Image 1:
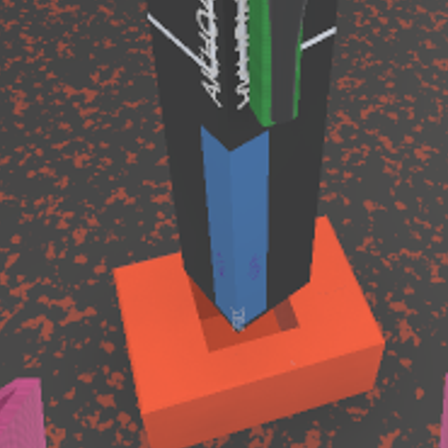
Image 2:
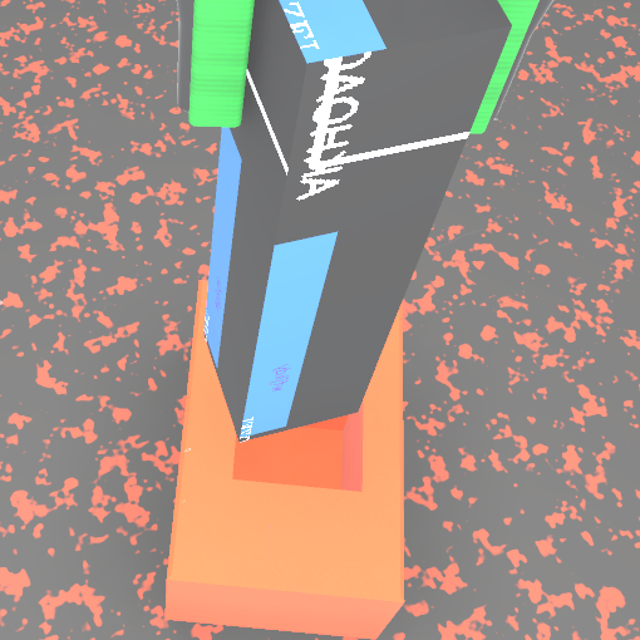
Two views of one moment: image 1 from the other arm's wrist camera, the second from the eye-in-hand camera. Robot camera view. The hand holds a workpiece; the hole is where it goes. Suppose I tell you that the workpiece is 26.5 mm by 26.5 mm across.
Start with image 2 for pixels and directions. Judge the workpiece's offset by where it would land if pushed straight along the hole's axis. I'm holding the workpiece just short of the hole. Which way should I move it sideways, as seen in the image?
Right.

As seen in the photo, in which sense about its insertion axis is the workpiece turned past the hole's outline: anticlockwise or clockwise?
anticlockwise

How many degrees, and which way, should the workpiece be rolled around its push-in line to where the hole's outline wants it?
21° clockwise.

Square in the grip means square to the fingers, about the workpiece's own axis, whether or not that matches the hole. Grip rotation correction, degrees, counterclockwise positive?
-16°
